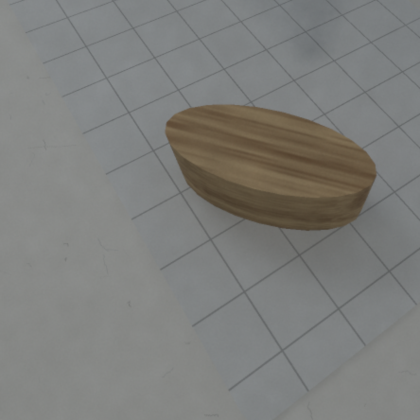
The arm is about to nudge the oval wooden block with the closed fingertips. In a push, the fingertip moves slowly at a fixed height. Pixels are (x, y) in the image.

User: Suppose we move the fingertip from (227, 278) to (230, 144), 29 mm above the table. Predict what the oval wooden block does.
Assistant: It slides, and turns clockwise by about 40° (seen from above).
